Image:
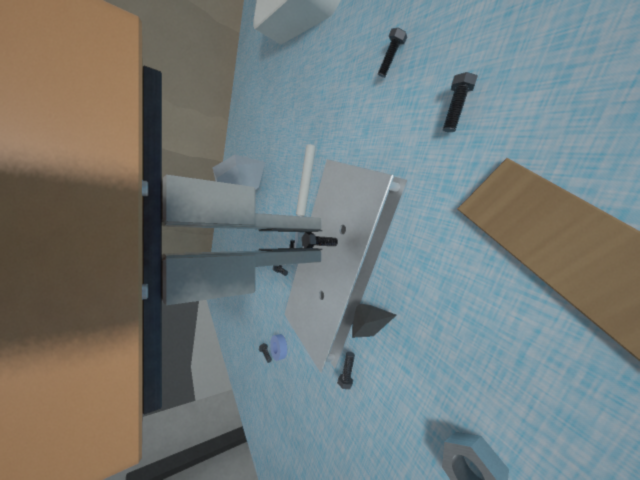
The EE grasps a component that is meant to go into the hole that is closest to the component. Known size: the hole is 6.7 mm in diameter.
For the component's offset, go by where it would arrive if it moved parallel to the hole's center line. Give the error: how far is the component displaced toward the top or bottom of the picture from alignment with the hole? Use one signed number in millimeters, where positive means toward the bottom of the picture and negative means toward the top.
+8.4 mm

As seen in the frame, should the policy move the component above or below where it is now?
Above
